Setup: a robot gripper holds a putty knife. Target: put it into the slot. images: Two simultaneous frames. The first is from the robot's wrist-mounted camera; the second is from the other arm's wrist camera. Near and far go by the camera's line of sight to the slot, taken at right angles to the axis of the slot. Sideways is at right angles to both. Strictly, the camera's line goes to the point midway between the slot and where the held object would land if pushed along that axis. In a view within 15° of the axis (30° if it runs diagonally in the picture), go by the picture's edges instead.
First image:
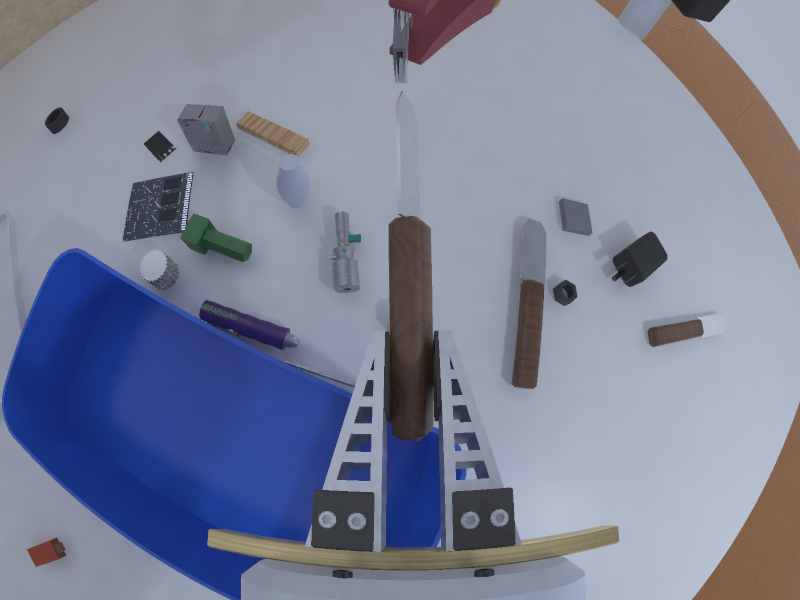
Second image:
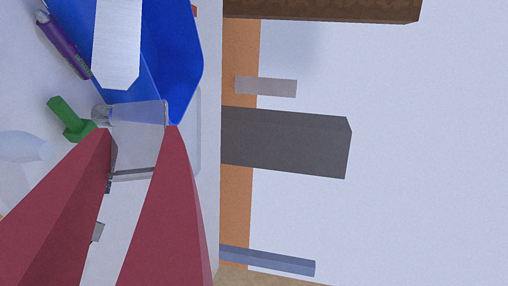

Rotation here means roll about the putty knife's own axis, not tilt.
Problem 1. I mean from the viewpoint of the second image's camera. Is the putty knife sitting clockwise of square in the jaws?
yes
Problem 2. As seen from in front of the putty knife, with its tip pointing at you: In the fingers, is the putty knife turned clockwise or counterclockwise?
clockwise
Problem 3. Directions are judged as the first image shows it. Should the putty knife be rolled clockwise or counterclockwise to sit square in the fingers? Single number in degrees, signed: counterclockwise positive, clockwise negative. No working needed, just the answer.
-20
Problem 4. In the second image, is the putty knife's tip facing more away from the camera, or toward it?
toward
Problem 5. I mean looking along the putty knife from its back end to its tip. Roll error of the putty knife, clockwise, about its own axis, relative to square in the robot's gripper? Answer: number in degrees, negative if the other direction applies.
-20
